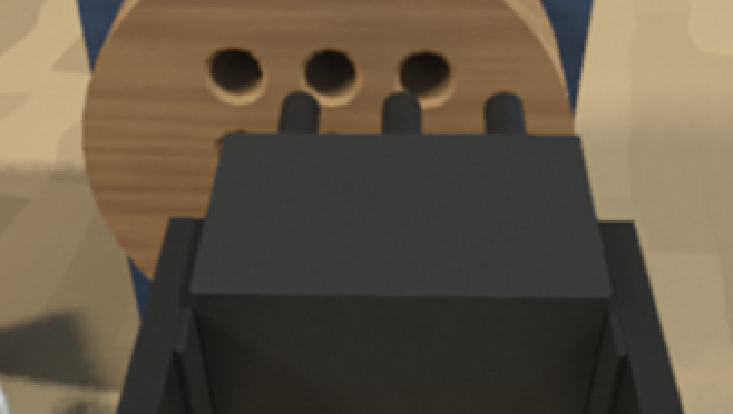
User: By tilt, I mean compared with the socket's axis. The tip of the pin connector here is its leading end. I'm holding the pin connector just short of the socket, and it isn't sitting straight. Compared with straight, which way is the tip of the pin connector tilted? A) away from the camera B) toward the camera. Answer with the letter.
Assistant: B

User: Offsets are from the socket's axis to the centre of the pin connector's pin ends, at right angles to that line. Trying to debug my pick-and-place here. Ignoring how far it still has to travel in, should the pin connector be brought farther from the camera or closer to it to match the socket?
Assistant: Farther

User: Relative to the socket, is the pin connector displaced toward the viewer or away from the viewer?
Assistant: Toward the viewer

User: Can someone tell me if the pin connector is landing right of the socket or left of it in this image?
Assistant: It's landing right of it.

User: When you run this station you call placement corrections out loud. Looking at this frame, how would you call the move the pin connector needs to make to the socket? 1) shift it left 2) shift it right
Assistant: 1
